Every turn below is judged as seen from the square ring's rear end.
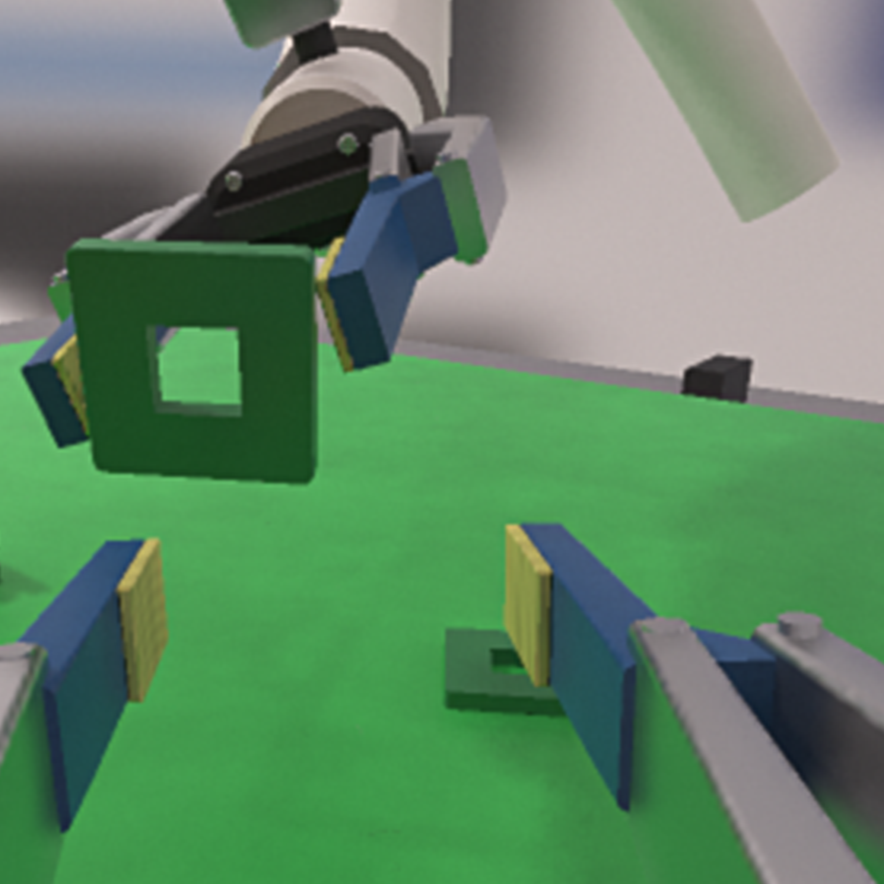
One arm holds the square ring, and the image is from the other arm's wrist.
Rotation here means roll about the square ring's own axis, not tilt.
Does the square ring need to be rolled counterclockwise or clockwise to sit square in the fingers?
clockwise
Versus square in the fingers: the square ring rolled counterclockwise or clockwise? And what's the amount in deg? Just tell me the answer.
counterclockwise, 18°
